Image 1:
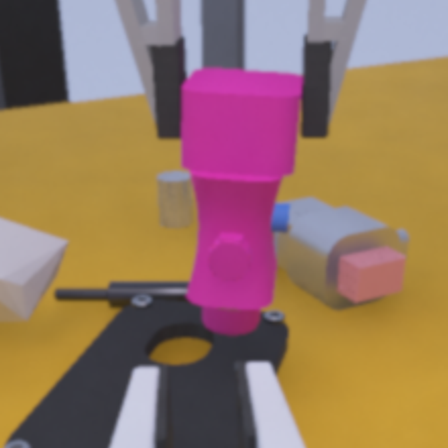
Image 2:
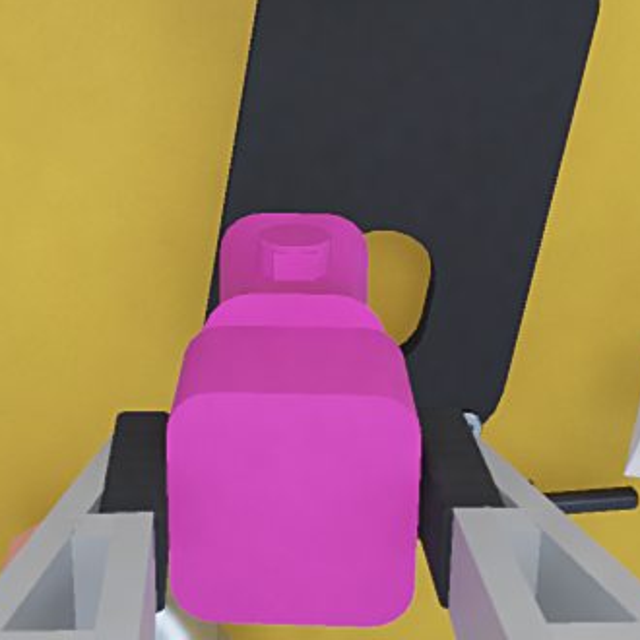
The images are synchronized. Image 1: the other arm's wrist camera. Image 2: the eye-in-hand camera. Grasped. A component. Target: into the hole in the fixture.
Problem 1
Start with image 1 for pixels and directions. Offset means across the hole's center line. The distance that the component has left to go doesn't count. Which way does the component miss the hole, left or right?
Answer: right
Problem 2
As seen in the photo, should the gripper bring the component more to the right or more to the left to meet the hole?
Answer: It should bring it more to the left.
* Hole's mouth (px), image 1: [180, 342]
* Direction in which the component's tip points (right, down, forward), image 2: [0.06, -0.26, 0.96]
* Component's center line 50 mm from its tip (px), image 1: [242, 114]
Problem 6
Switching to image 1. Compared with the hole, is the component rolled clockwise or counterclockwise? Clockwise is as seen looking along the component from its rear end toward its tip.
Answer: Counterclockwise
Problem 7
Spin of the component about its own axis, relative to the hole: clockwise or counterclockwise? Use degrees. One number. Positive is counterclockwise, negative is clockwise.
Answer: 9
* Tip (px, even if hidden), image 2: [293, 299]
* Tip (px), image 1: [231, 316]
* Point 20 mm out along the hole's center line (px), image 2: [395, 353]
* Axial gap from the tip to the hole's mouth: 11 mm
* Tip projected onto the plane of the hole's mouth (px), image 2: [290, 274]
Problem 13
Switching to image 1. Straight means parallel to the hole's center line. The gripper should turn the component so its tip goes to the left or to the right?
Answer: So the tip goes to the right.
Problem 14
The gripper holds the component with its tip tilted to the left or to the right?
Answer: The tip is tilted to the left.
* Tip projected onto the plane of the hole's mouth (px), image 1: [231, 353]
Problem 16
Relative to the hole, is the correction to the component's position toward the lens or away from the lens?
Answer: Away from the lens
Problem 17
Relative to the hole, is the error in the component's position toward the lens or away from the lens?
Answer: Toward the lens
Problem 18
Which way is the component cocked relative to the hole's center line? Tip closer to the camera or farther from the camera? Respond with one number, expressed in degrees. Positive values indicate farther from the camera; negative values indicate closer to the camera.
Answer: 1
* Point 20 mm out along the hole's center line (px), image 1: [178, 273]
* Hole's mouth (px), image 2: [378, 300]
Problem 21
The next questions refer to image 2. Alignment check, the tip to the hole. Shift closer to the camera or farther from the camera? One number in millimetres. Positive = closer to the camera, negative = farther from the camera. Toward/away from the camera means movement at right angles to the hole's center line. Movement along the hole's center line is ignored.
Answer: -8
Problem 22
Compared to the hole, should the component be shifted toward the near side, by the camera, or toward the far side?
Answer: Toward the far side, 8 mm.
